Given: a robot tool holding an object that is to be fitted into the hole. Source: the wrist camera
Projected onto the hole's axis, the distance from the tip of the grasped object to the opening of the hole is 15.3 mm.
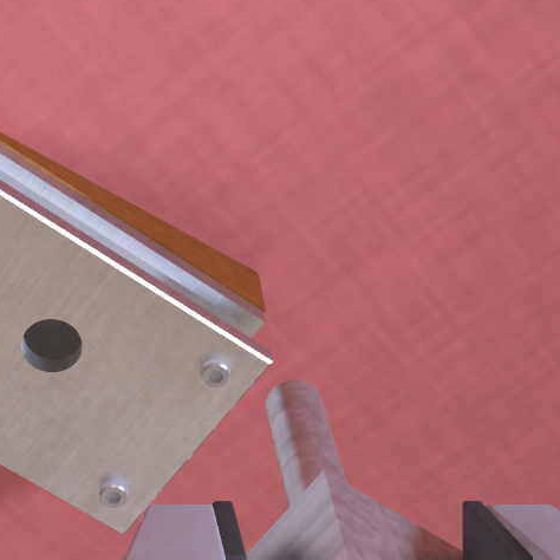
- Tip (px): (293, 403)
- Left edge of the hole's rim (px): (21, 347)
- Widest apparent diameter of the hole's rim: 61 px
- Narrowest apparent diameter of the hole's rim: 53 px
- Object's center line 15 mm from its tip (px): (315, 485)
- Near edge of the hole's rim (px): (49, 319)
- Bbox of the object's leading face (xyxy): [265, 379, 321, 427]
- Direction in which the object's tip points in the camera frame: [-0.03, -0.38, 0.92]
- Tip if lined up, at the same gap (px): (43, 412)
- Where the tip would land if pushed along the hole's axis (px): (279, 337)
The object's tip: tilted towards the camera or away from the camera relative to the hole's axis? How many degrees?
Towards, 2 degrees
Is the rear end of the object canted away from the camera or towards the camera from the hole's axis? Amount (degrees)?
Away, 2 degrees
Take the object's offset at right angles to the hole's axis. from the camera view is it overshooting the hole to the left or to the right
to the right
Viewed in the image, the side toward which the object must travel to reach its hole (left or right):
Left
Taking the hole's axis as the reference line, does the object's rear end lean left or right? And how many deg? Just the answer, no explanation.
Right, 2 degrees
